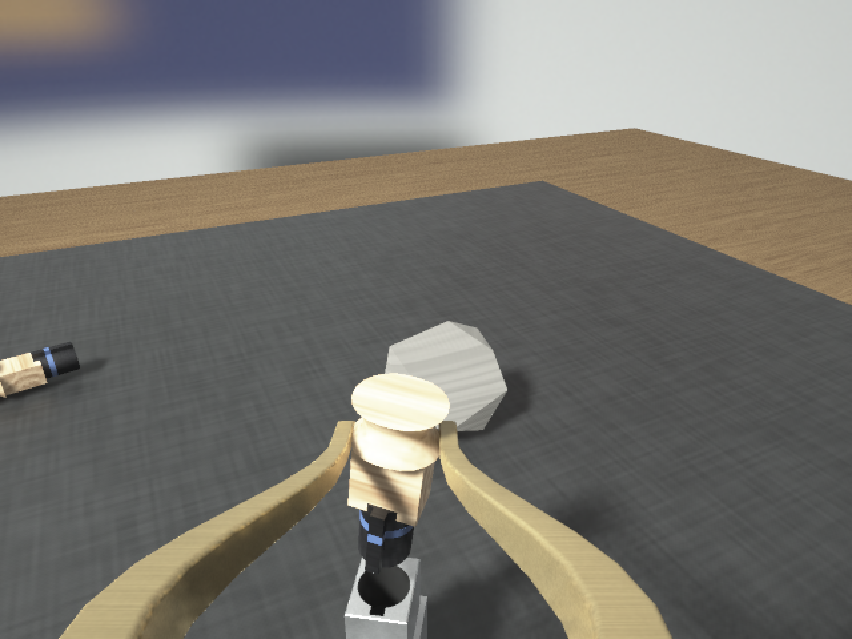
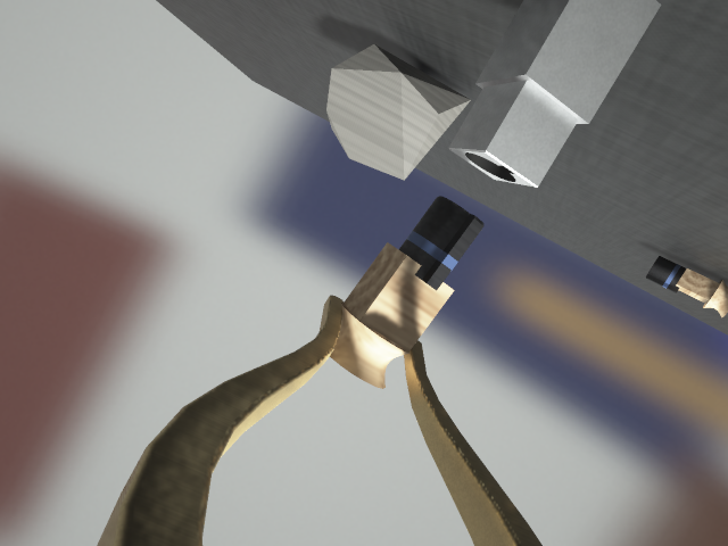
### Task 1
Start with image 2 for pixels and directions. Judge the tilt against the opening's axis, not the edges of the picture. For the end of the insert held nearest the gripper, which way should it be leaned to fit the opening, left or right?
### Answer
right
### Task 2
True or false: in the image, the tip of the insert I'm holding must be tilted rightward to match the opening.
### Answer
False
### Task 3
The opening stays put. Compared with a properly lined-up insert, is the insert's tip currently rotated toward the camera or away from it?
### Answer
The tip is rotated 3.1° away from the camera.
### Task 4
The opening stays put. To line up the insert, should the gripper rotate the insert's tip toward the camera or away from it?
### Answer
Rotate the tip 3.1° toward the camera.
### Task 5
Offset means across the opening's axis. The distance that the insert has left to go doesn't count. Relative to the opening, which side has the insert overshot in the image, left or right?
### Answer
Left
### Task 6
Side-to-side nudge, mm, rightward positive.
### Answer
0.9 mm
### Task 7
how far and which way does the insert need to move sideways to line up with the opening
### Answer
0.9 mm right
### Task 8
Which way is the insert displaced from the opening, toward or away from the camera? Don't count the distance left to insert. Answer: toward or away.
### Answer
away
